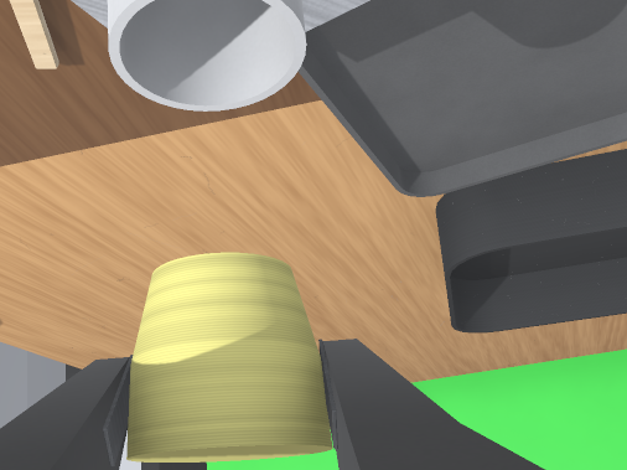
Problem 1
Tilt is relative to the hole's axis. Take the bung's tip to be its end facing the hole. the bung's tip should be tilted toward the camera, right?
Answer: no
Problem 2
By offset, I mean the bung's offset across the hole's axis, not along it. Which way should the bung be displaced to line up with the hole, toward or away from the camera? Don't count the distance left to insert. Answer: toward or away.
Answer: toward
